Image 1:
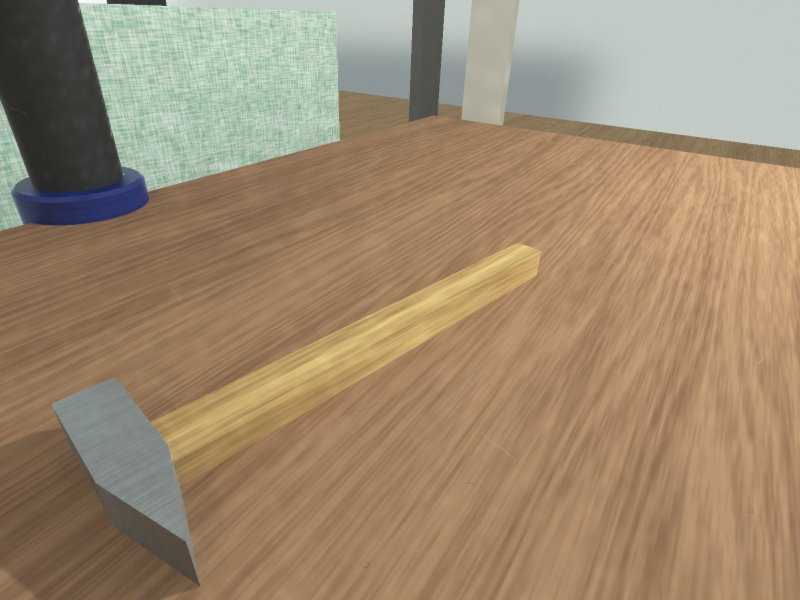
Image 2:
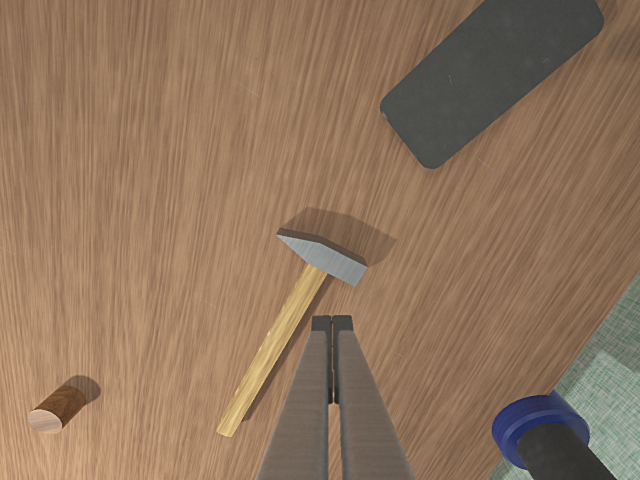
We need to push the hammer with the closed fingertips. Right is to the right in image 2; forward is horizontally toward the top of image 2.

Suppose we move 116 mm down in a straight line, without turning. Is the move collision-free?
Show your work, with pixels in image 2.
Path of the gripper's tip: [332, 322] to [330, 242]
Height above the table: 122 mm to 6 mm
After 103 mm, a finger hits the hammer at [331, 251].
Answer: No.
